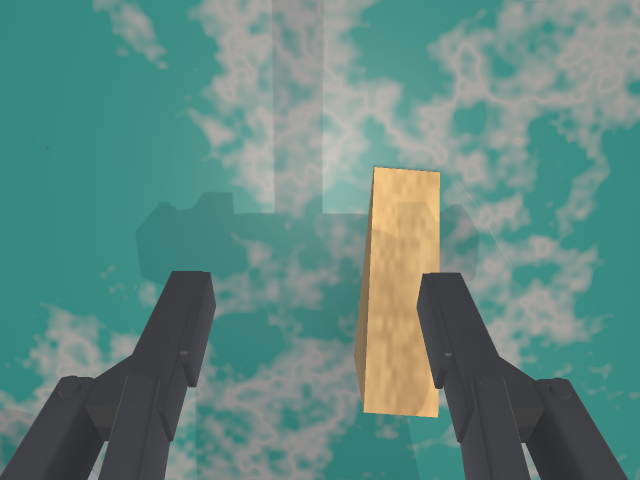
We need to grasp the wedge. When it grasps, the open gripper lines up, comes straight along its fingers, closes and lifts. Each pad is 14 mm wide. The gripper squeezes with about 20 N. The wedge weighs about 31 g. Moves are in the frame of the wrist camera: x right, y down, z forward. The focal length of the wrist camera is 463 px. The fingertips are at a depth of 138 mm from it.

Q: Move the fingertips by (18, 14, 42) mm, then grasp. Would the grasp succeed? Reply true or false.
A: true

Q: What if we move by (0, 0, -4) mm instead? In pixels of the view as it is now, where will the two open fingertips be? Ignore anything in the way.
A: (210, 290) and (421, 291)

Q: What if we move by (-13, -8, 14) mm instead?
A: (182, 259) and (369, 260)
